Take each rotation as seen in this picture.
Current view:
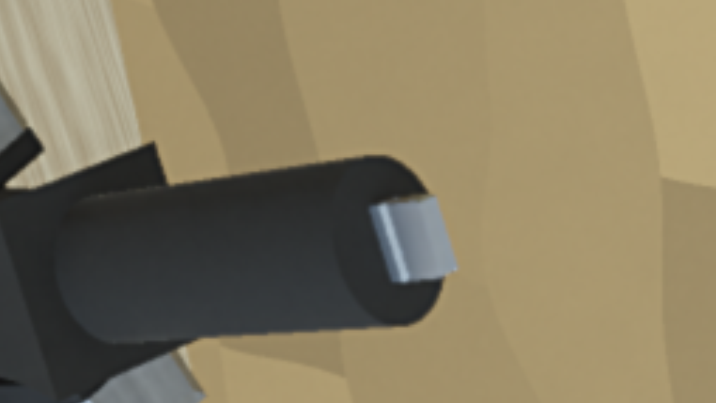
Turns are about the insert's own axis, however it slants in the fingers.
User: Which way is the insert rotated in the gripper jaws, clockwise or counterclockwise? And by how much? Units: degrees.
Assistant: 17° clockwise
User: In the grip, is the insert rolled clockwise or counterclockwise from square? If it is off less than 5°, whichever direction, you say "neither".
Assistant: Clockwise
